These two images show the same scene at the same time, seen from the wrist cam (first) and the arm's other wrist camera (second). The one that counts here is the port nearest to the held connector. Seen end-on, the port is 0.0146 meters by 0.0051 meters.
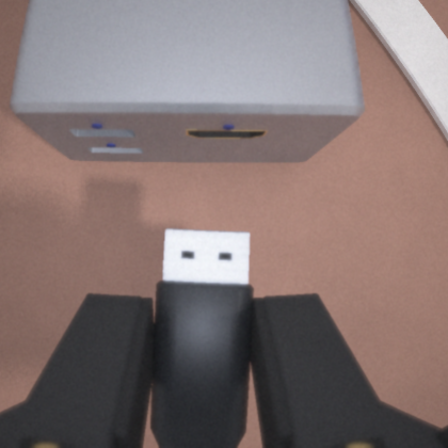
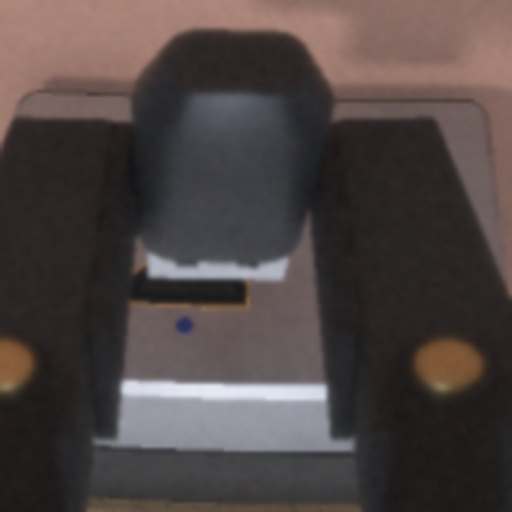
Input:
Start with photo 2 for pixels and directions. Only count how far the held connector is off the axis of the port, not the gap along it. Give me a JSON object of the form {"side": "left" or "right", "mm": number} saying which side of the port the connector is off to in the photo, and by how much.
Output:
{"side": "right", "mm": 3.4}
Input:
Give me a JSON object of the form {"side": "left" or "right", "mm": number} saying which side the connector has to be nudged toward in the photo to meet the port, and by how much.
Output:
{"side": "left", "mm": 3.4}
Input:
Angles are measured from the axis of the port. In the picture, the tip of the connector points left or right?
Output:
left
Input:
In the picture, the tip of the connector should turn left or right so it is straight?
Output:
right
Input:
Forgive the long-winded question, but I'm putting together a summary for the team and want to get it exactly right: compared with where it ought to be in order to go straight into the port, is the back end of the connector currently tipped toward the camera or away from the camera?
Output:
Toward
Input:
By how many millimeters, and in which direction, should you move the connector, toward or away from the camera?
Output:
4.9 mm away from the camera
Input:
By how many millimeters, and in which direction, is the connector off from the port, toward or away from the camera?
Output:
4.9 mm toward the camera
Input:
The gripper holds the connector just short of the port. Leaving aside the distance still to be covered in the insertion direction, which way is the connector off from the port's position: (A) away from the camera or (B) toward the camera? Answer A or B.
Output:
B
